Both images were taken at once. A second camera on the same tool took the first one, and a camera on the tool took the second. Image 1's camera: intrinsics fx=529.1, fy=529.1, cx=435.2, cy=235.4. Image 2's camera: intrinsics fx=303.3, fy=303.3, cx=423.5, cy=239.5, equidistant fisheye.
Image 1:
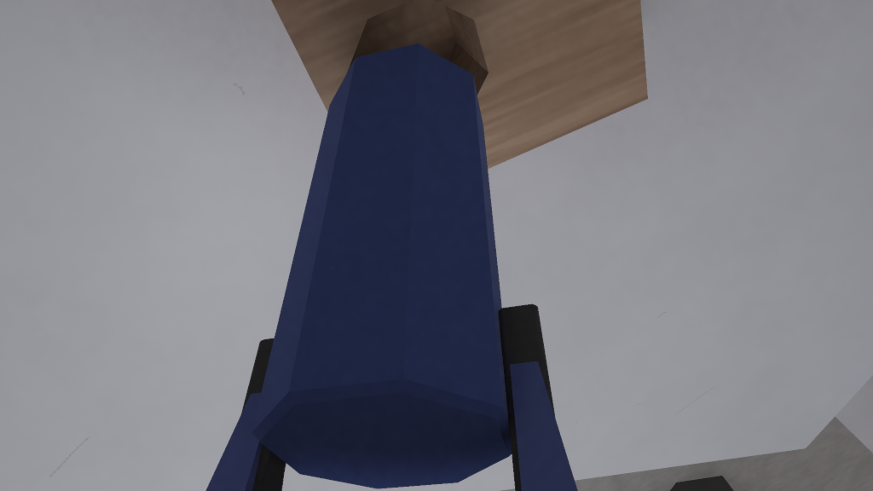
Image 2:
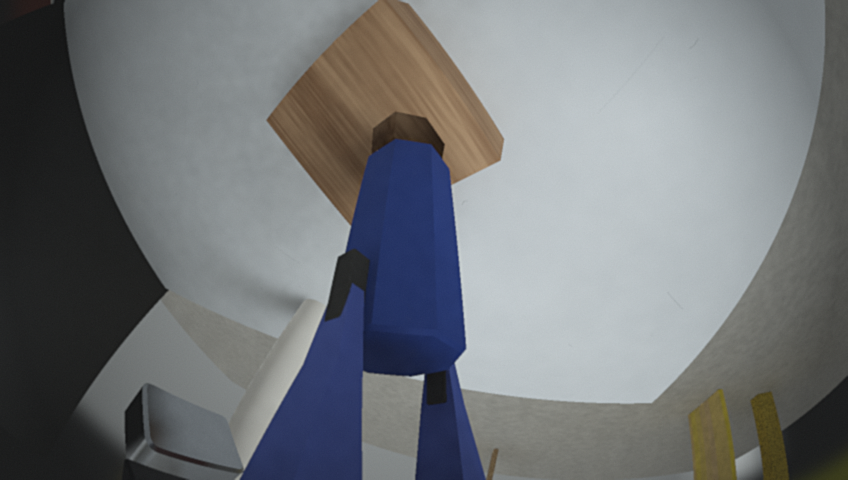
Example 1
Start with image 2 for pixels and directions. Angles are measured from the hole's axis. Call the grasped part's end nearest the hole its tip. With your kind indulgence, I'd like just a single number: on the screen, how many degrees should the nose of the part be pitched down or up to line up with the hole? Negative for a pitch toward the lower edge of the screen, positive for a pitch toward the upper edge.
-10°
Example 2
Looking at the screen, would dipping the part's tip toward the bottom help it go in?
Yes
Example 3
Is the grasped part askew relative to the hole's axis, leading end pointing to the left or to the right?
left
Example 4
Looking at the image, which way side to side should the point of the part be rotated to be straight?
Right
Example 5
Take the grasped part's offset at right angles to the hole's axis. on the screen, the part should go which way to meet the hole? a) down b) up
b
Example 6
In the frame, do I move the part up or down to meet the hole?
up
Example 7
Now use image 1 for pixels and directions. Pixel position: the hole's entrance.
(419, 74)
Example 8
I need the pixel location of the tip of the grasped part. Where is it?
(408, 112)
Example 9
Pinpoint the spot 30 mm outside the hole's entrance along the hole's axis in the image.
(448, 113)
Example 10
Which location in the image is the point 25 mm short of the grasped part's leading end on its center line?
(404, 176)
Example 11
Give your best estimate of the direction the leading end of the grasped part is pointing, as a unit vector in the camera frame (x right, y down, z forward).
[0.00, -0.74, 0.68]
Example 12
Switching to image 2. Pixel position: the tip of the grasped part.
(406, 174)
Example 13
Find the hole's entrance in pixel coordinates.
(406, 149)
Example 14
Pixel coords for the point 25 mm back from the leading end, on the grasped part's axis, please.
(404, 209)
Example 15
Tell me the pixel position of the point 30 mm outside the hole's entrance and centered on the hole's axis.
(383, 173)
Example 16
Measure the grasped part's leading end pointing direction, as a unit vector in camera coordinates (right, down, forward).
[0.00, -0.74, 0.68]
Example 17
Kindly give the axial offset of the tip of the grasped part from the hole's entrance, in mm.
17 mm
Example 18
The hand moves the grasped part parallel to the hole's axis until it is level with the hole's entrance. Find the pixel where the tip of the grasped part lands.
(417, 160)
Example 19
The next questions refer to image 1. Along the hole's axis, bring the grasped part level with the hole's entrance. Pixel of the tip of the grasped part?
(395, 90)
